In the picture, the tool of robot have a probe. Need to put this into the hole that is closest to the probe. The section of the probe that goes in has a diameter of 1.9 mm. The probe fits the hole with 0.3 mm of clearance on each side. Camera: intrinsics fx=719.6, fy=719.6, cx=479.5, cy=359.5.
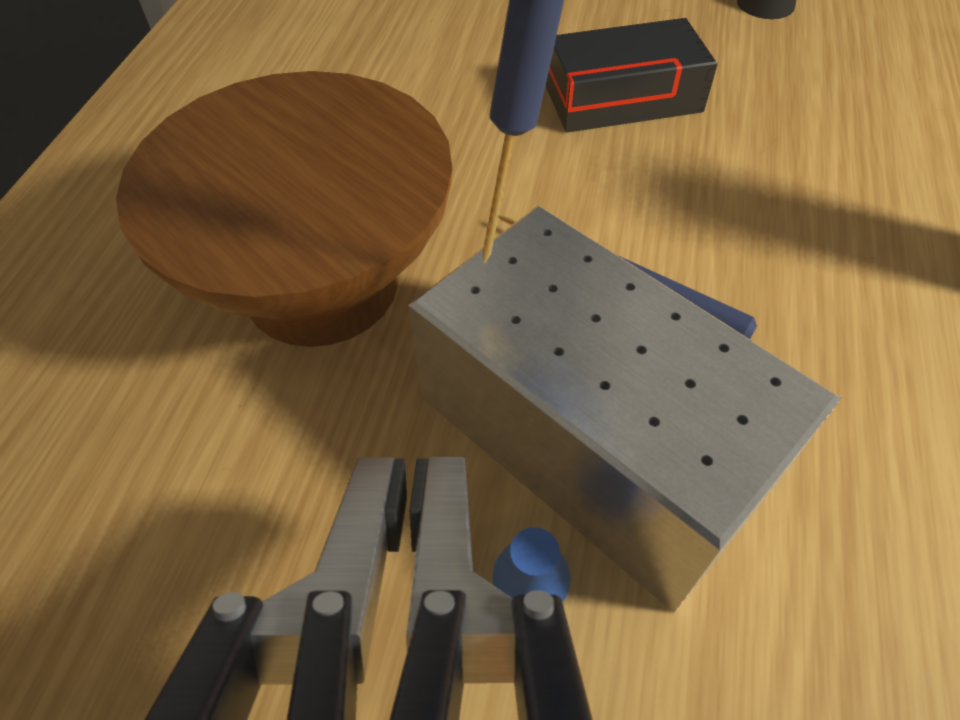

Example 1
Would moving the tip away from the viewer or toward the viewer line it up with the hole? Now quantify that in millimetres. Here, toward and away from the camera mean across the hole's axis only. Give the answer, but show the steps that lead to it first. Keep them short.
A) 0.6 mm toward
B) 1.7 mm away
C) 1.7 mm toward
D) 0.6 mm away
Tip at (484, 263), hole at (475, 290)
Gap along the axis ≈ 11.3 mm
Pushed straight in, it lands at (485, 295)
Its miss has a component of 5.5 px toward the viewer
Scale that way ≈ 3.19 px/mm
Offset = 5.5 / 3.19 = 1.7 mm
Answer: B
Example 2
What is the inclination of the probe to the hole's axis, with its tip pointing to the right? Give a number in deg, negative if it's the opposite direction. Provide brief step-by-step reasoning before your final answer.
Tip at (484, 263)
50 mm back along its center line: (528, 41)
If it were straight, that would be at (482, 63)
The difference has a component of 48.0 px to the right
At about 5.72 px/mm, that's 48.0 / 5.72 = 8.4 mm
Its back end leans asin(8.4 / 50) = 10° that way, so its tip points to the left
Answer: -10
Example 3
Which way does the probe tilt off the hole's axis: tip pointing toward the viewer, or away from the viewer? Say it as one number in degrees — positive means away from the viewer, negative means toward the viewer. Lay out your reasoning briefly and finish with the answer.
If it were straight, the probe would be seen about 42° from end-on
It's seen about 53° from end-on
Its back end leans 53 - 42 = 11° away from the viewer, so its tip points toward the viewer
Answer: -11
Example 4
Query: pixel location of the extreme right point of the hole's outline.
(480, 290)
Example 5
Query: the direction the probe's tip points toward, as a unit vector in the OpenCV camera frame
[-0.15, 0.70, 0.70]
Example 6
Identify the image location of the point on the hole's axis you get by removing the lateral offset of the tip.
(474, 258)
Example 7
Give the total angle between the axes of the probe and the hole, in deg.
14
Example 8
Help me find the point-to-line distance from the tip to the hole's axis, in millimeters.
2.9
